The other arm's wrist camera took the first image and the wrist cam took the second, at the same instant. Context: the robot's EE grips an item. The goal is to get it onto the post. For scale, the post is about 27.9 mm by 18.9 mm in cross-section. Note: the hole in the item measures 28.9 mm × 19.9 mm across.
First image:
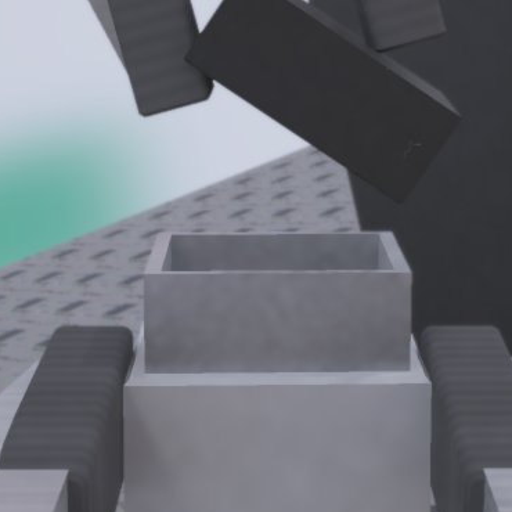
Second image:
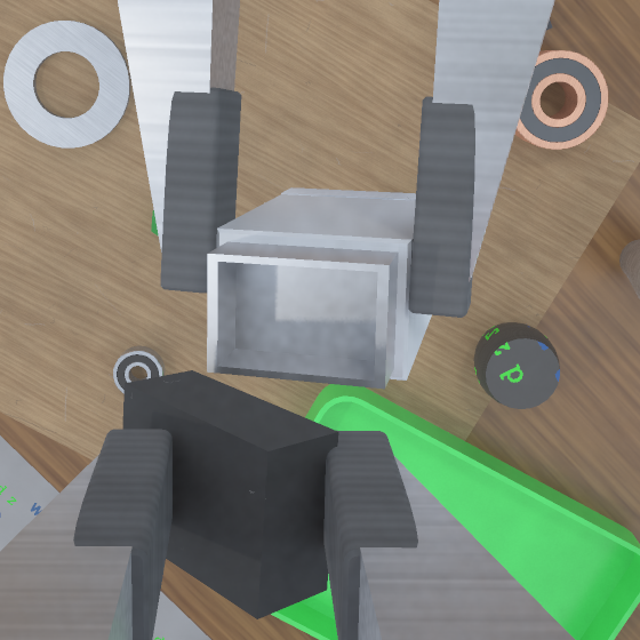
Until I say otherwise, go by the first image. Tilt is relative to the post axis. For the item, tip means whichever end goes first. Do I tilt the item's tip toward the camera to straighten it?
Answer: Yes.
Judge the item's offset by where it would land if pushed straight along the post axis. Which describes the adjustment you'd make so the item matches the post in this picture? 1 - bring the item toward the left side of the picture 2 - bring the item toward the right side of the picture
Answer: 1
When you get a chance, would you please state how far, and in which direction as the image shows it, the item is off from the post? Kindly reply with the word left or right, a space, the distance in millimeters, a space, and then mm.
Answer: right 2.0 mm
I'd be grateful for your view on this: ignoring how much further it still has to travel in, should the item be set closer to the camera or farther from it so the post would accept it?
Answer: closer
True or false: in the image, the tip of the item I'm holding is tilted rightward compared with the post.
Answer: False
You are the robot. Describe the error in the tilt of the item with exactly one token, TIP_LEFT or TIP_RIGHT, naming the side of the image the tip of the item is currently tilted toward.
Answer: TIP_LEFT
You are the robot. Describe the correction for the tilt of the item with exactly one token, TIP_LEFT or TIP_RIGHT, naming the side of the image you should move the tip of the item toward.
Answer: TIP_RIGHT
